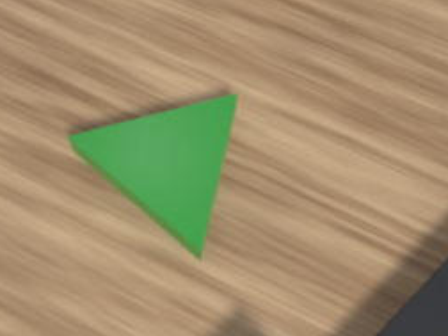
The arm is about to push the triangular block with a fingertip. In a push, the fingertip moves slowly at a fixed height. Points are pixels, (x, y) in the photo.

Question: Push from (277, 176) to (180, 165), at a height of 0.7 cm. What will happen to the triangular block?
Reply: It slides along with almost no turn.

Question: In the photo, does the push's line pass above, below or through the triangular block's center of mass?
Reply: Through it

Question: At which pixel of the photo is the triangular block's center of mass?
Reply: (169, 164)

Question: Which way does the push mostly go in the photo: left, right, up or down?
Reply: left
